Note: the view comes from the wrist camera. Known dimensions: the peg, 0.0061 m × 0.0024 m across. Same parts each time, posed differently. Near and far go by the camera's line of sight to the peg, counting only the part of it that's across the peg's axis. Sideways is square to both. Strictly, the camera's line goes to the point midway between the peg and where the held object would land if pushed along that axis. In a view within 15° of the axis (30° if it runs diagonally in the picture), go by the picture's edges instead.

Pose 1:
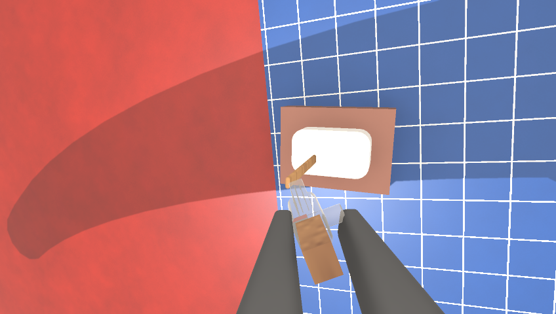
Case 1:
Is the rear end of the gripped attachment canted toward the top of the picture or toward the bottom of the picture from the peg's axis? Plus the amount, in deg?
down, 1°

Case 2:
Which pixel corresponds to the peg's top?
(287, 183)

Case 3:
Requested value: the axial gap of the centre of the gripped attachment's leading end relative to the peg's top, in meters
0.0104 m

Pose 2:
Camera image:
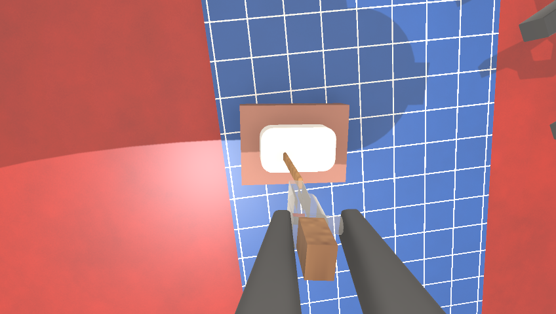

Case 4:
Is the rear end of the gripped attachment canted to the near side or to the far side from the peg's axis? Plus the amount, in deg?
near side, 1°

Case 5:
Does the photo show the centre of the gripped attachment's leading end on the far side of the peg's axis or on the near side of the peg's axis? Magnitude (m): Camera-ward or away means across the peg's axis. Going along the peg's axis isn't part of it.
near side, 0.0028 m

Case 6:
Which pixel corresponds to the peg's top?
(300, 183)

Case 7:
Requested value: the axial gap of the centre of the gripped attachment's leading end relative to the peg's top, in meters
0.0120 m

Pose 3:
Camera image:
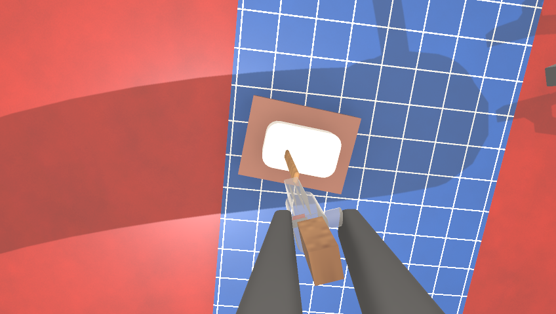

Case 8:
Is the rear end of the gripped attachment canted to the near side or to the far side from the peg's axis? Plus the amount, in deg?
far side, 4°

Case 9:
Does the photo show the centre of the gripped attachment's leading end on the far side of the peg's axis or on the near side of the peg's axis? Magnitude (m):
far side, 0.0006 m

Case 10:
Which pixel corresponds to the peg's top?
(296, 178)

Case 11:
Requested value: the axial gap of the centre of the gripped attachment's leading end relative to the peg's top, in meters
0.0110 m

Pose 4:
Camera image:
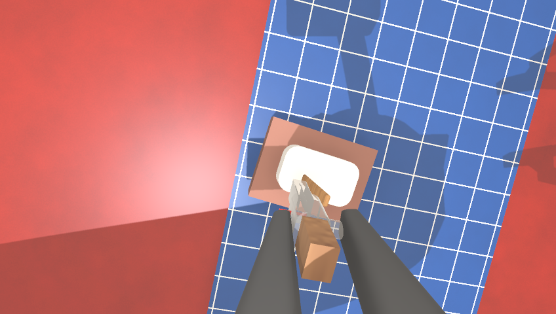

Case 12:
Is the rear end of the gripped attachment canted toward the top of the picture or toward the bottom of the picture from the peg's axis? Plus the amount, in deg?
down, 7°

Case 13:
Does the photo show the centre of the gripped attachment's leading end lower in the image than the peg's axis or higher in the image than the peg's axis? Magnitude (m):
higher, 0.0058 m

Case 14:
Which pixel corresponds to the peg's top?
(326, 201)

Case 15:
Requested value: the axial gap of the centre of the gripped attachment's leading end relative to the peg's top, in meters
0.0008 m

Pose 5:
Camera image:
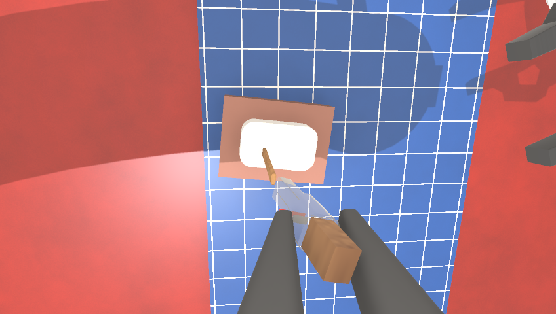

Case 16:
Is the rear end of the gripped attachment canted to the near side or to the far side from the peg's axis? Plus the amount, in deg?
far side, 5°

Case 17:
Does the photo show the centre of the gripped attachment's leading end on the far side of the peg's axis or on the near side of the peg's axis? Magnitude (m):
far side, 0.0009 m

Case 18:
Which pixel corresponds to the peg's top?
(273, 179)

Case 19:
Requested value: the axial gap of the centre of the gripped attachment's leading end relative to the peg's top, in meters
0.0117 m

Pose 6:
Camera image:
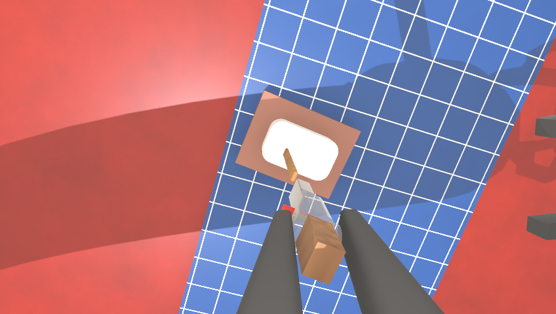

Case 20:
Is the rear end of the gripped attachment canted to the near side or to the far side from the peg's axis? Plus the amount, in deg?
0°

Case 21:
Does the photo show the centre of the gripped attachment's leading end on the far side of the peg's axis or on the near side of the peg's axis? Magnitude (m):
far side, 0.0001 m

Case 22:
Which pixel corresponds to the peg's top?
(294, 177)

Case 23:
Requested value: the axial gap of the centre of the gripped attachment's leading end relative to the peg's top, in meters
0.0207 m

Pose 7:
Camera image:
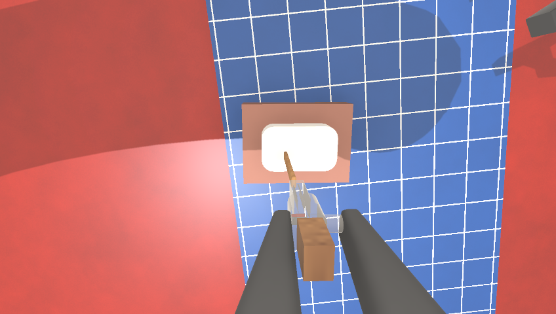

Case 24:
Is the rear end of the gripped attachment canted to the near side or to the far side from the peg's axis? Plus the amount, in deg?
0°

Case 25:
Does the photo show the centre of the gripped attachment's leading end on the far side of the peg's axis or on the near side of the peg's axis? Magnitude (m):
0.0000 m

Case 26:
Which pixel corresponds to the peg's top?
(293, 182)

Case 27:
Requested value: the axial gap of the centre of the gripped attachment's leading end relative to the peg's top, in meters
0.0110 m

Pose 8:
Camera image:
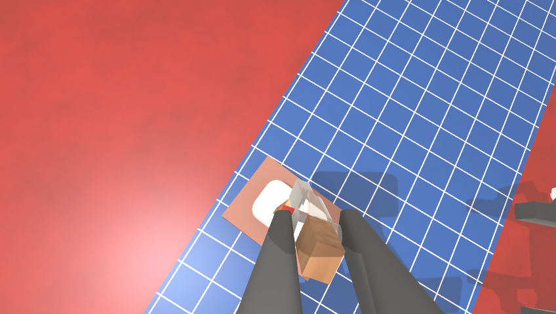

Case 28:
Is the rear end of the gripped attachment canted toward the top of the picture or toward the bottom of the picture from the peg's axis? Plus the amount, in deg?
down, 27°

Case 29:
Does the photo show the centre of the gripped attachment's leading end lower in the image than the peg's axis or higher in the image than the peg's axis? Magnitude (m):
higher, 0.0033 m

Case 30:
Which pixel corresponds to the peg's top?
(289, 202)

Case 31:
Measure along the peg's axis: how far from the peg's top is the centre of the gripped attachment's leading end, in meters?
Unclear from nearly end-on: about 0.0130 to 0.0310 m. A side view would help.
